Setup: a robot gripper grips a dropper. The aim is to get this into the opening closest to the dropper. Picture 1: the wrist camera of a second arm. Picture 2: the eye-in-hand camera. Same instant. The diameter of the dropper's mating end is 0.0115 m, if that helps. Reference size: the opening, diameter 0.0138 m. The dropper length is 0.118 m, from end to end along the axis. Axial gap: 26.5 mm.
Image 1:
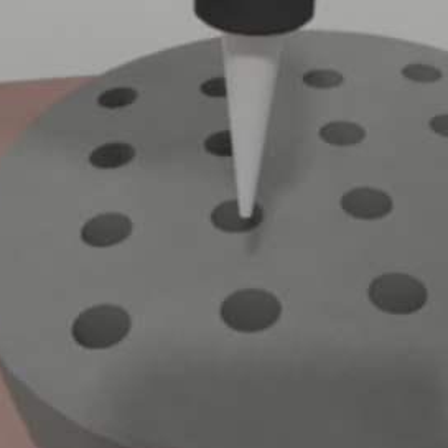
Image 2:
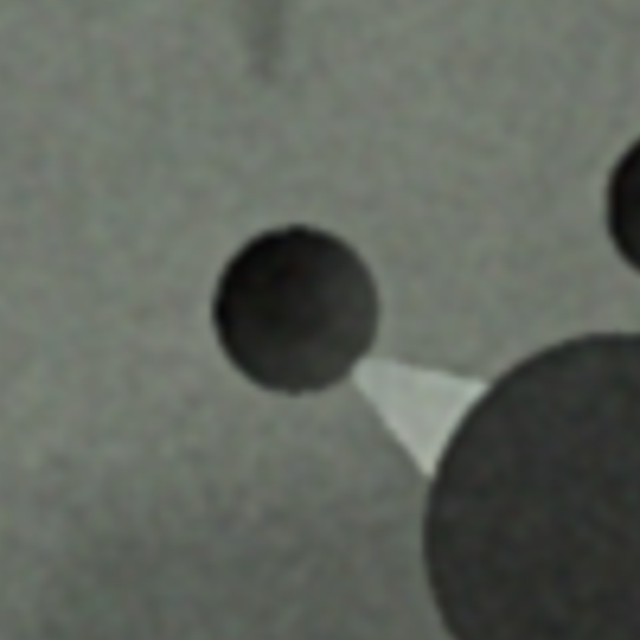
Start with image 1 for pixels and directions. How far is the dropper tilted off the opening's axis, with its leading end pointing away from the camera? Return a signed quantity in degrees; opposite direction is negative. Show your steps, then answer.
Leading end at [245, 214]
30 mm back along its center line: [250, 79]
If it were straight, that would be at [238, 82]
The difference has a component of 2.0 px further from the camera
At about 2.71 px/mm, that's 2.0 / 2.71 = 0.7 mm
Its back end leans asin(0.7 / 30) = 1° that way, so its leading end points nearer to the camera
Final answer: -1
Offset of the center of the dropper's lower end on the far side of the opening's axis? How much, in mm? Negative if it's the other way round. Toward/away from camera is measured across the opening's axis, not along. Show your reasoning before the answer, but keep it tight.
Image 1: leading end at [245, 214], opening at [250, 309]
Image 2: leading end at [370, 373], opening at [296, 310]
Let g be the gap along the axis, d the offset away from image 1's camera, and s the offset to the right in image 1
s ≈ 0.4 mm
In image 1 it looks 19.1 mm out along the axis: 0.7 g + 0.72 d = 19.1
In image 2 it looks 6.5 mm out along the axis: 0.27 g - 0.83 d + 0.49 s = 6.5
Solving: g = 26.3 mm, d = 1.0 mm
Final answer: 1.0
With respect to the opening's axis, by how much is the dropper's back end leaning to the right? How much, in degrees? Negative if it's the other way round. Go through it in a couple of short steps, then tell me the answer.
Leading end at [245, 214]
30 mm back along its center line: [250, 79]
If it were straight, that would be at [238, 82]
The difference has a component of 12.6 px to the right
At about 5.66 px/mm, that's 12.6 / 5.66 = 2.2 mm
Its back end leans asin(2.2 / 30) = 4° that way, so its leading end points to the left
Final answer: 4
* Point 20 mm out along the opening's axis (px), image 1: [245, 241]
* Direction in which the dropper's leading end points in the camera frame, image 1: [-0.10, 0.74, 0.66]
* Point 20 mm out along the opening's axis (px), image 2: [347, 366]
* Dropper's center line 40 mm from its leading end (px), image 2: [586, 510]
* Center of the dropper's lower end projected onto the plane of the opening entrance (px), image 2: [299, 298]
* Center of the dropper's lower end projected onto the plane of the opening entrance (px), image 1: [252, 306]
